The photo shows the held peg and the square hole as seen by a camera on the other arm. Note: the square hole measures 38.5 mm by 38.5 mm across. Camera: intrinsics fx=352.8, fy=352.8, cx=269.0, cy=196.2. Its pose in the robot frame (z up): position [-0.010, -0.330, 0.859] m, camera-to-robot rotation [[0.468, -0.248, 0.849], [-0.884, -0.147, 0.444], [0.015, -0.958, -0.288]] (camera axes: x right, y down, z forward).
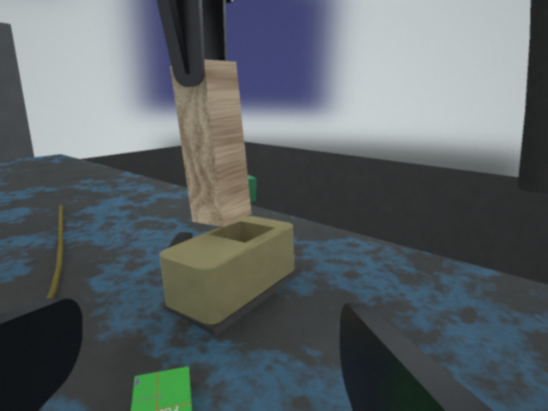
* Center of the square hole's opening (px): [242, 230]
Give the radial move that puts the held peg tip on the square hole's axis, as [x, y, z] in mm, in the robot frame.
[5.6, -14.9, 1.1]
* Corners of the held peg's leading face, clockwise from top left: [192, 221], [220, 209], [251, 213], [224, 226]
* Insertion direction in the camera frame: [0.05, 0.97, 0.24]
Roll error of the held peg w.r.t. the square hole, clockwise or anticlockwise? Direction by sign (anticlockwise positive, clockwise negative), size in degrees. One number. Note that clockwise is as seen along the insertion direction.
2
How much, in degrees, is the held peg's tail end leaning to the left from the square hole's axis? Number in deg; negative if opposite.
2
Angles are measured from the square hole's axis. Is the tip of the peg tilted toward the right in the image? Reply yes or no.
yes
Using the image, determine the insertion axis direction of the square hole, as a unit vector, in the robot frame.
[-0.01, -0.08, -1.00]
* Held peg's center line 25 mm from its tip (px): [218, 187]
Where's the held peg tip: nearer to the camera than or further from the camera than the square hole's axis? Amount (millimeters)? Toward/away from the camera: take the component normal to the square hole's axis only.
Hard to tell from this view: probably between 4.0 mm nearer and 7.0 mm further. A closer look or another angle would help.
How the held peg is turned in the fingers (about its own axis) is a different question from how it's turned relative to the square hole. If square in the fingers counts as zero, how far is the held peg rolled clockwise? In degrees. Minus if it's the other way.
23
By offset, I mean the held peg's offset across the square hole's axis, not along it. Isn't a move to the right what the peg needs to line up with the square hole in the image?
Yes
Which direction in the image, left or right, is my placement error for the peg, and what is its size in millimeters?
Left, 15.5 mm
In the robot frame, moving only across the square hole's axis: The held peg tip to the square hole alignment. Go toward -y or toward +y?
-y
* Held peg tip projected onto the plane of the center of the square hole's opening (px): [223, 231]
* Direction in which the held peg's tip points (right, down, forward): [0.08, 0.96, 0.25]
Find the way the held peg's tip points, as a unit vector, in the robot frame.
[0.01, -0.10, -0.99]
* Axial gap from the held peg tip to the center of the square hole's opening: 11.5 mm
